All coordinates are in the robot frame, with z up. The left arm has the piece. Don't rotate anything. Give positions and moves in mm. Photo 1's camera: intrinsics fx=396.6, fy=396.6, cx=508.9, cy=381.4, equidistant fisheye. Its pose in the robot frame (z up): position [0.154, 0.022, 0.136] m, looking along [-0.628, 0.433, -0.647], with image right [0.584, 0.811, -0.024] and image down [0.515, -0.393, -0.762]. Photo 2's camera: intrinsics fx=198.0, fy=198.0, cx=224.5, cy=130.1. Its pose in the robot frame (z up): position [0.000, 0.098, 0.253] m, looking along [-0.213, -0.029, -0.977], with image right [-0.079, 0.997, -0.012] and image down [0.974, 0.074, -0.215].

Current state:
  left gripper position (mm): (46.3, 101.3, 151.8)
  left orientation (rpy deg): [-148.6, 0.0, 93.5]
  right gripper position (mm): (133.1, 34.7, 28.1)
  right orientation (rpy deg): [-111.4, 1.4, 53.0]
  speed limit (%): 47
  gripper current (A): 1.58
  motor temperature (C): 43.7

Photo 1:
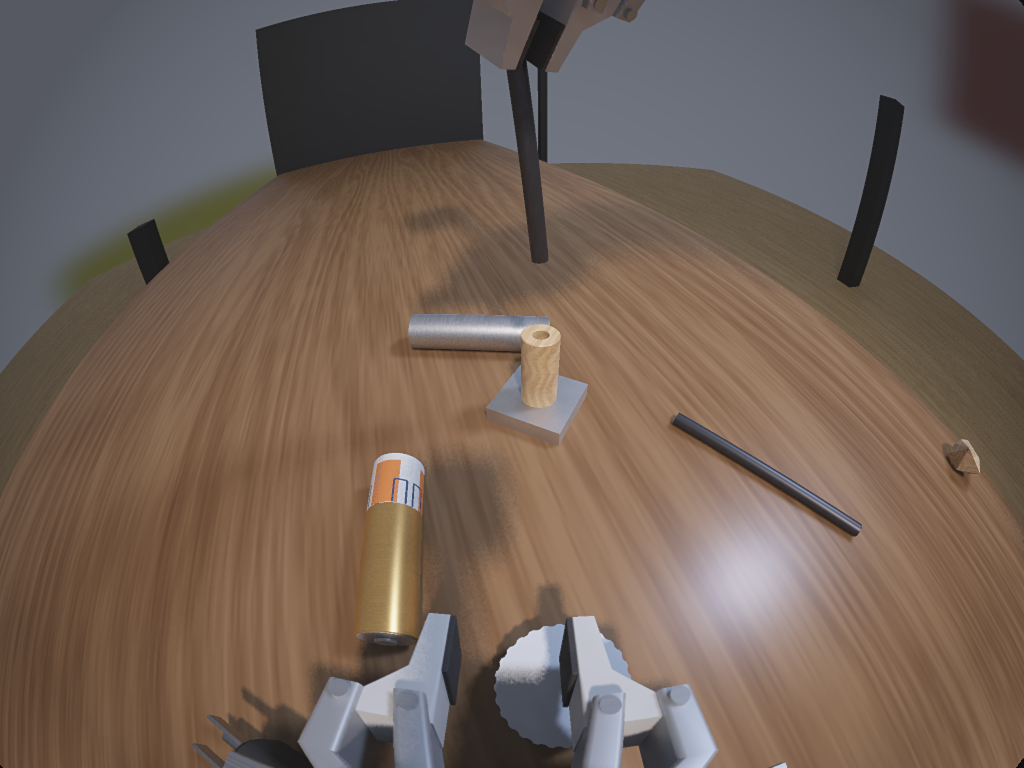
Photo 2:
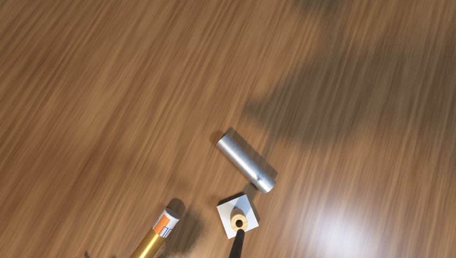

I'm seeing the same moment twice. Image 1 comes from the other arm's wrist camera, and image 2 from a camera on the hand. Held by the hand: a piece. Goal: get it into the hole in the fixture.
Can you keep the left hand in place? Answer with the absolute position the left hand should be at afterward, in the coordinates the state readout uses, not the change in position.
(46.3, 101.3, 151.8)
